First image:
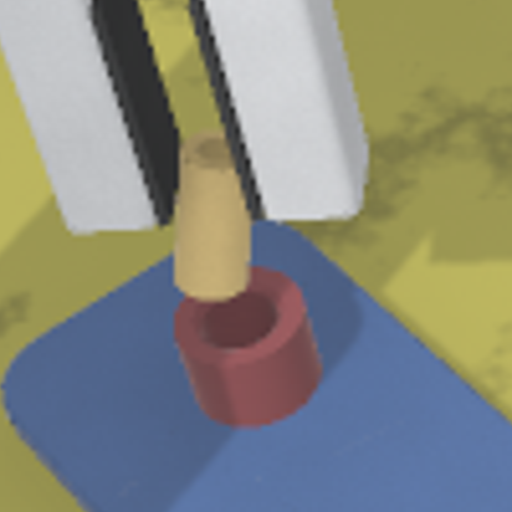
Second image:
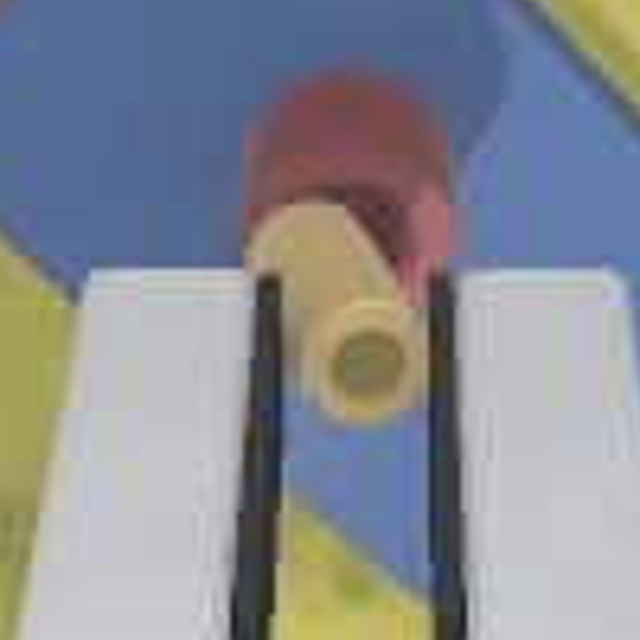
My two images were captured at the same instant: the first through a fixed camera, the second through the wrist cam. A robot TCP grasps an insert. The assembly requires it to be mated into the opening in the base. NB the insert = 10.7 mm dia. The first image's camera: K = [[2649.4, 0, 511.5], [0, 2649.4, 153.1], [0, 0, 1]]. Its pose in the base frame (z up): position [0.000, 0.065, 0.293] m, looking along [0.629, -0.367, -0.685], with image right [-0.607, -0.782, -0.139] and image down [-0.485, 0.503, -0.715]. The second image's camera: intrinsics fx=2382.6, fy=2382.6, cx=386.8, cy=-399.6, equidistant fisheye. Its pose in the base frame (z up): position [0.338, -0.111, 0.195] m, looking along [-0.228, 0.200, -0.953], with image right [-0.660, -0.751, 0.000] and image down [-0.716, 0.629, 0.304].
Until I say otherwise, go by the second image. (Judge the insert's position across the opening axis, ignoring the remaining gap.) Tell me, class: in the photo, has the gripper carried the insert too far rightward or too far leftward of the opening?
It has carried it too far leftward.
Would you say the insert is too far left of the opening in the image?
Yes
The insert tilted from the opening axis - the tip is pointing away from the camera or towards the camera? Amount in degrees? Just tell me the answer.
Away, 12°
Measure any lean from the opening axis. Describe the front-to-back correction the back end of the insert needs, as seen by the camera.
Leaning away from the camera
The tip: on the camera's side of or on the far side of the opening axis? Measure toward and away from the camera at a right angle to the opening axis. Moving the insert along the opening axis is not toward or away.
Camera's side
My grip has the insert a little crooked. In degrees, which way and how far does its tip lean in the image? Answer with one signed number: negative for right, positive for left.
13°
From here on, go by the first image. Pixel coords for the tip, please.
(210, 277)
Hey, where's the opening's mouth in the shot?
(238, 315)
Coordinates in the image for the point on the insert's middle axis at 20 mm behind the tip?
(218, 162)
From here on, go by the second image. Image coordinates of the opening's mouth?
(345, 242)
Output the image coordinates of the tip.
(308, 259)
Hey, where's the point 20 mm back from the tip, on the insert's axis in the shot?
(361, 354)
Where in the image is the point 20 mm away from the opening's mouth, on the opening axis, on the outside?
(341, 376)
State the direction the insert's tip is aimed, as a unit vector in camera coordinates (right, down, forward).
[-0.24, -0.11, 0.97]
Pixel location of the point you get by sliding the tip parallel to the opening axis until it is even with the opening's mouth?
(310, 221)
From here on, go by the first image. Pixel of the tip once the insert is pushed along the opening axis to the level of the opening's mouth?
(219, 305)
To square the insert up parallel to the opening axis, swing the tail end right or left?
Left
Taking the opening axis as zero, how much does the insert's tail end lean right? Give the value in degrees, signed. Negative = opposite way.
17
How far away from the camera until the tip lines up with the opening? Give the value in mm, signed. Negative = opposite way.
-3.0
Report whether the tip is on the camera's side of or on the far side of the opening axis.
Far side
